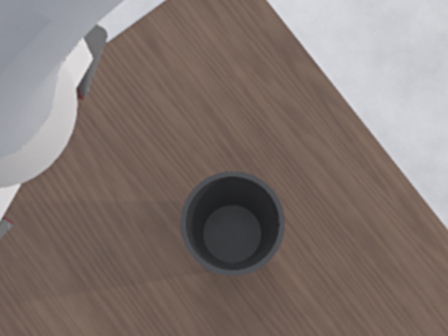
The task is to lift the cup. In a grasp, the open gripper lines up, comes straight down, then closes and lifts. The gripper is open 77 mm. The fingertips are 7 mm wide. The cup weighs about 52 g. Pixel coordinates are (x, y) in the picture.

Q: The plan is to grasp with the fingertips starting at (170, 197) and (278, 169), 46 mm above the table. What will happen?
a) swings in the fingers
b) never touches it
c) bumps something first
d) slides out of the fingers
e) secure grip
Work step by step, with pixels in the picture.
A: Way in: clear.
The fingers overlap it by 37 mm from their tips.
They meet a corner or a slope.
That's too steep for friction to hold.
Answer: d
